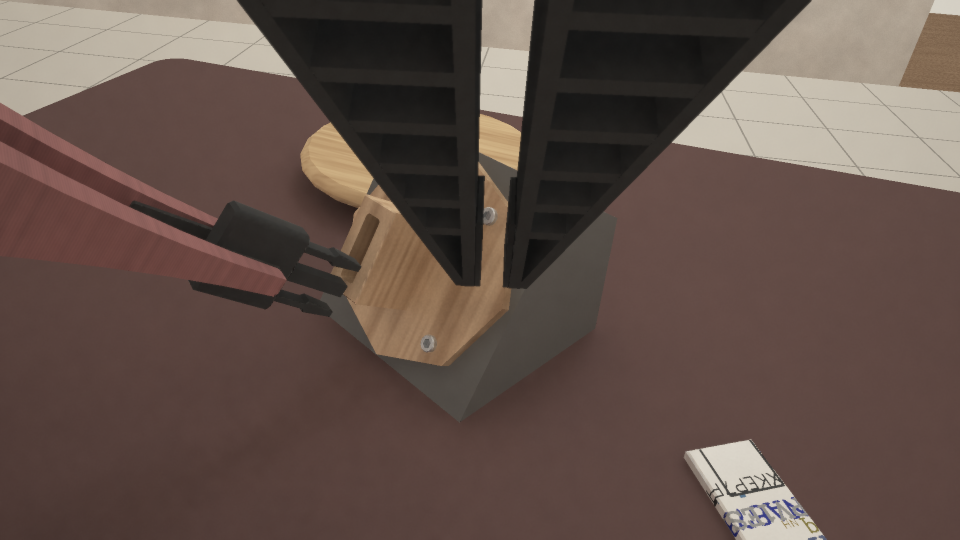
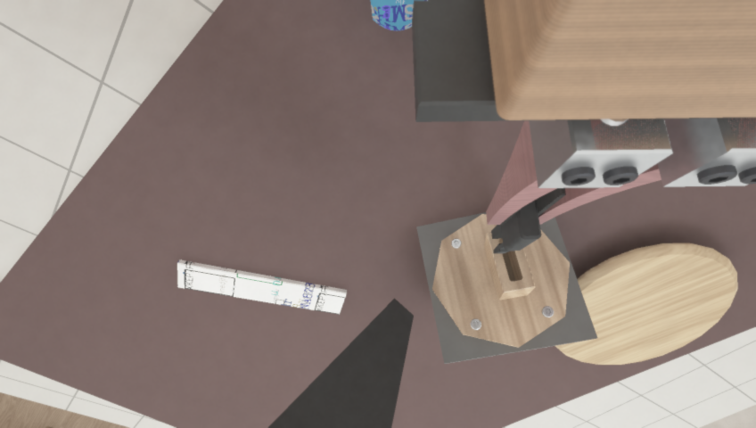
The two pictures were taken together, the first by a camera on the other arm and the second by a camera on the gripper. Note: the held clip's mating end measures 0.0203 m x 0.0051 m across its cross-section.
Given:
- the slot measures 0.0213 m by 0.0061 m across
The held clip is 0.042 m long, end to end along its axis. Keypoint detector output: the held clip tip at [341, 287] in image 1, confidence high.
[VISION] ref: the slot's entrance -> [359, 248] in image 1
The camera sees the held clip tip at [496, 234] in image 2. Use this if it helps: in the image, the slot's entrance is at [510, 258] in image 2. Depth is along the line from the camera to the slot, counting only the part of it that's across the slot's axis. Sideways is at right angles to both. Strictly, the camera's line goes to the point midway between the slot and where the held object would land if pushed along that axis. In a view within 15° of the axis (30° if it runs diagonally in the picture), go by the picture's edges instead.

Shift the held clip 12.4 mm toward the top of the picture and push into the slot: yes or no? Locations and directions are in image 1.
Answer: No. Swing the held clip's back end 8.0° toward the bottom of the picture and 7.3° nearer to the camera, pivoting on its tip. Twist it 7.3° anticlockwise, as seen from its back end. Then make that move, and push it straight in.

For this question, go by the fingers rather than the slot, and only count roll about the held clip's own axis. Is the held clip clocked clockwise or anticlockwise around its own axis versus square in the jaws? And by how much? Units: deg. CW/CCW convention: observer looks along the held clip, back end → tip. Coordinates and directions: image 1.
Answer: anticlockwise, 1.5°
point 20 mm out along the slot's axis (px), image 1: [308, 237]
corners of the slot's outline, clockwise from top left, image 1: [367, 212], [380, 220], [351, 284], [339, 275]
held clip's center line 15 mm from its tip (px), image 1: [299, 273]
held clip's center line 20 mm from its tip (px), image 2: [509, 223]
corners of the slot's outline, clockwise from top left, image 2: [497, 239], [510, 236], [523, 279], [510, 282]
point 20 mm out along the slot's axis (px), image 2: [516, 247]
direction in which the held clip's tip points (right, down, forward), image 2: [0.02, 0.30, 0.95]
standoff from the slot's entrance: 4.0 mm
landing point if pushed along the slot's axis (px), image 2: [495, 237]
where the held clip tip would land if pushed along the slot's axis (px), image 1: [351, 289]
